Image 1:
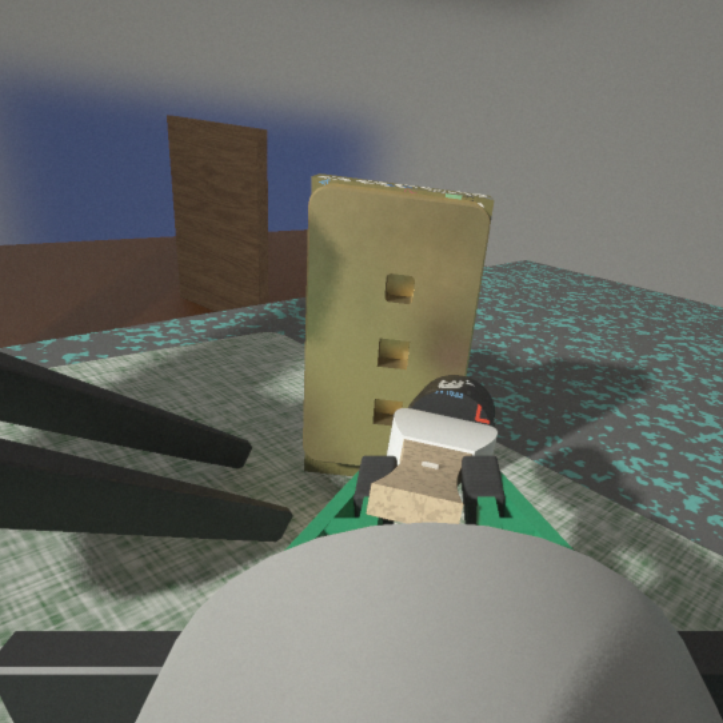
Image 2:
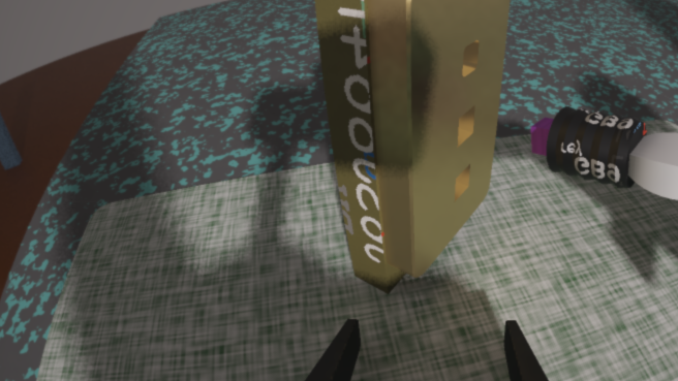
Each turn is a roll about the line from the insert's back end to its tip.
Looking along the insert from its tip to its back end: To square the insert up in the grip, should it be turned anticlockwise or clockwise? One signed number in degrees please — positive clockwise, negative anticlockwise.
11

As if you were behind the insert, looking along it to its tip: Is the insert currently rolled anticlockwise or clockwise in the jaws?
Clockwise

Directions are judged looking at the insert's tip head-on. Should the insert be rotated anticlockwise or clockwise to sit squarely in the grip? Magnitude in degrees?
Clockwise, 11°

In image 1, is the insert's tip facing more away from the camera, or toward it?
Away
